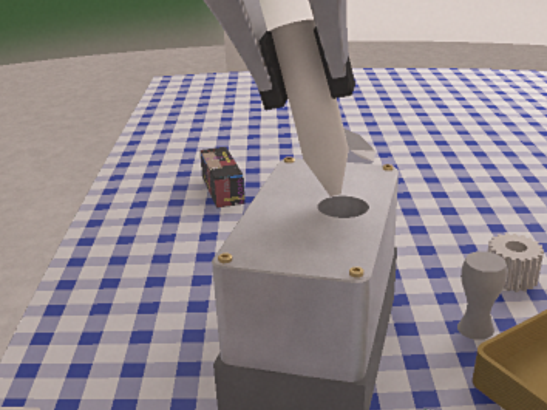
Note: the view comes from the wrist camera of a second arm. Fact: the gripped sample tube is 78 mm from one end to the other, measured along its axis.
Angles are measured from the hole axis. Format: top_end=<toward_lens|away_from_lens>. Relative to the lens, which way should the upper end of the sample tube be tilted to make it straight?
top_end=toward_lens
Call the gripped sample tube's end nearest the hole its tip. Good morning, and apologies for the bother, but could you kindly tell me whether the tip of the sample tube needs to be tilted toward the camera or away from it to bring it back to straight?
Away
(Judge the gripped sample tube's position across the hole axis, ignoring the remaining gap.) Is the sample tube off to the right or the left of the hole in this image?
The left
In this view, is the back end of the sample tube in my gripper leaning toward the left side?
Yes
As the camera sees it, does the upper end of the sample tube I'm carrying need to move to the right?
Yes
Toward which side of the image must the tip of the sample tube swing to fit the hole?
Left
